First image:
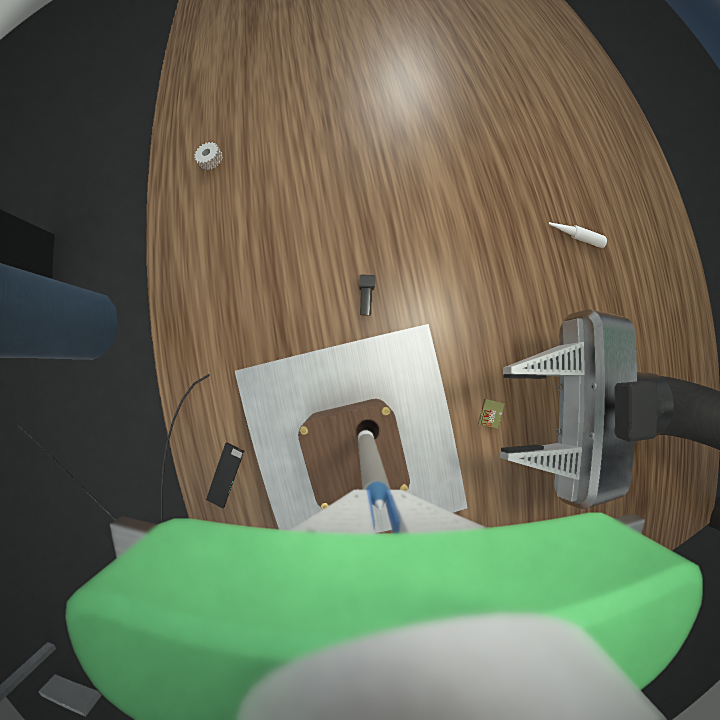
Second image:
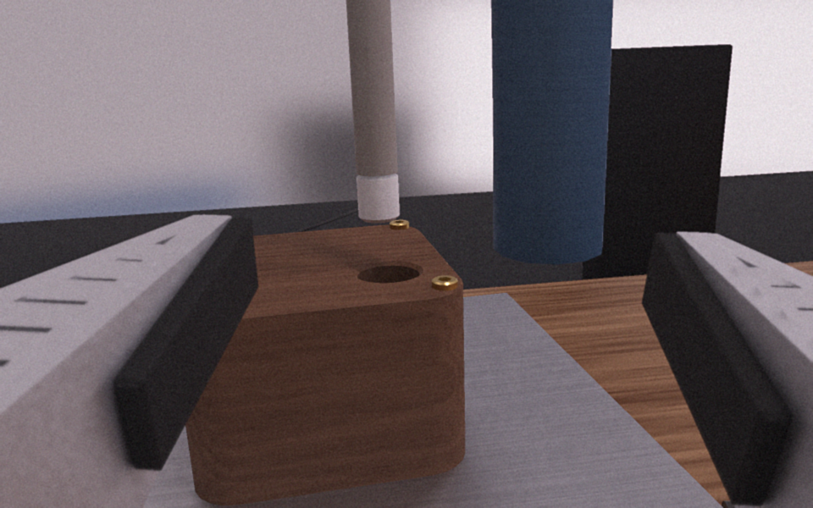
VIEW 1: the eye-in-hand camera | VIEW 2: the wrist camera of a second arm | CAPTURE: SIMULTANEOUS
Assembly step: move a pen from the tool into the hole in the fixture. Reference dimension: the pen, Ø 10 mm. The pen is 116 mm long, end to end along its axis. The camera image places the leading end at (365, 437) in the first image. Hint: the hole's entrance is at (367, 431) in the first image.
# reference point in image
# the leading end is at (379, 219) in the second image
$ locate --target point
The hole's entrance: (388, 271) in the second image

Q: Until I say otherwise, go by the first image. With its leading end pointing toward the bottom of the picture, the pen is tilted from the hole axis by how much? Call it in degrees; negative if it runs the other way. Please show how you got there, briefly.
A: Leading end at (365, 437)
50 mm back along its center line: (369, 457)
If it were straight, that would be at (369, 457)
The difference has a component of 0.1 px toward the bottom of the picture
At about 1.91 px/mm, that's 0.1 / 1.91 = 0.1 mm
Its tail end leans asin(0.1 / 50) = 0° that way
So: 0
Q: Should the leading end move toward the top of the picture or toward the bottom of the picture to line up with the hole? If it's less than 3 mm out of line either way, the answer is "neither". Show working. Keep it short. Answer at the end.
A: Leading end at (365, 437), hole at (367, 431)
Gap along the axis ≈ 13.0 mm
Pushed straight in, it lands at (364, 433)
Its miss has a component of 2.6 px toward the bottom of the picture
Scale that way ≈ 1.44 px/mm
Offset = 2.6 / 1.44 = 1.8 mm
So: neither
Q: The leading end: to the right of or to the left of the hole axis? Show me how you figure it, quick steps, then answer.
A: Leading end at (365, 437), hole at (367, 431)
Gap along the axis ≈ 13.0 mm
Pushed straight in, it lands at (364, 433)
Its miss has a component of 3.1 px to the left
Scale that way ≈ 1.48 px/mm
Offset = 3.1 / 1.48 = 2.1 mm
So: left
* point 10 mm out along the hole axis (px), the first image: (368, 434)
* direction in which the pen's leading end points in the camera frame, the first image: [-0.02, 0.02, 1.00]
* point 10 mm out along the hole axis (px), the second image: (386, 232)
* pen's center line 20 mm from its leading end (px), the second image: (375, 137)
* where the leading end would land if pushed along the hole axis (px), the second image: (381, 269)
